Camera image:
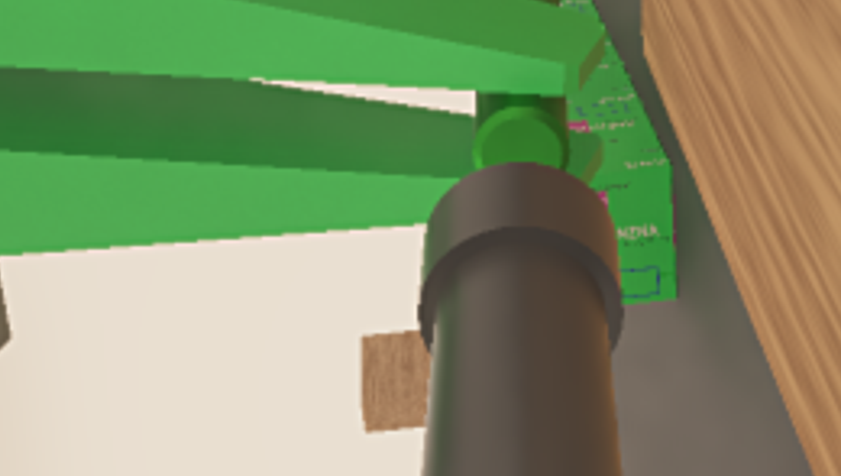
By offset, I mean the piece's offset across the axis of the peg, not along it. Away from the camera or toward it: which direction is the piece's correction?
Away from the camera.

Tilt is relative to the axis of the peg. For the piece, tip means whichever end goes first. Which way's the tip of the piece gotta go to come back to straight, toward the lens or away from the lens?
Away

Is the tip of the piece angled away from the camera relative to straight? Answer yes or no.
no

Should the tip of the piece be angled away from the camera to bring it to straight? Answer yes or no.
yes
